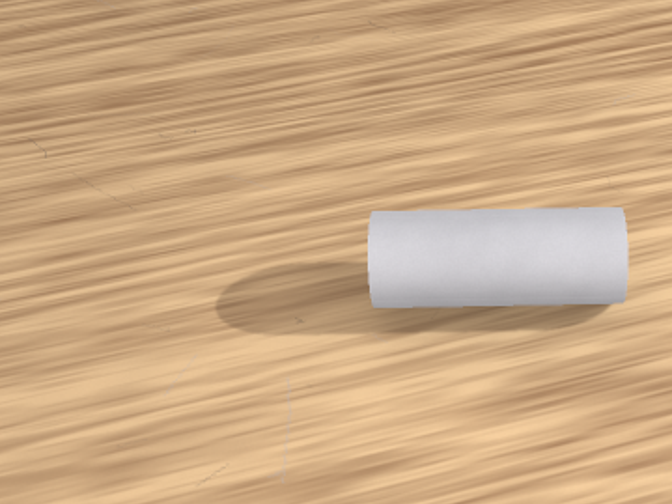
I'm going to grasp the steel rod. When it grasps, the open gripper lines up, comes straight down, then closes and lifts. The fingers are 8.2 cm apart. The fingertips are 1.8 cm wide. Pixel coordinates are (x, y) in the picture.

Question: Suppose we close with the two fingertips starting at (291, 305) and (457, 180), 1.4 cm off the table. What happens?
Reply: It slips out as the fingers close.
